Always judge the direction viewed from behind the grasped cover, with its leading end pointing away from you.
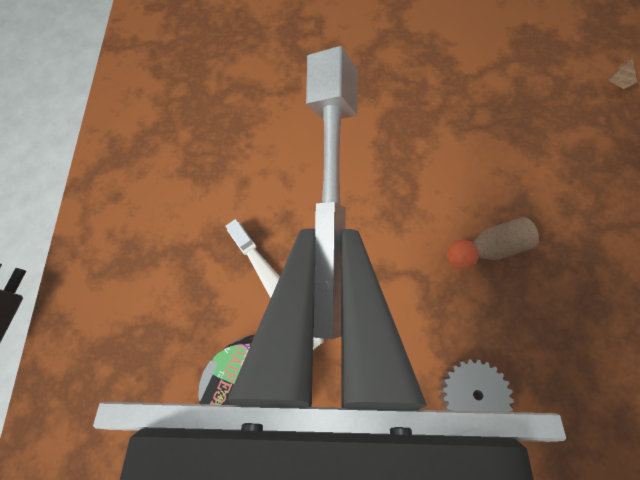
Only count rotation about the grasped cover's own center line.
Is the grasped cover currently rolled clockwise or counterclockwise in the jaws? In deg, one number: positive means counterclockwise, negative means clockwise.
25

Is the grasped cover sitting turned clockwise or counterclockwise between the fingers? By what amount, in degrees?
counterclockwise, 25 degrees
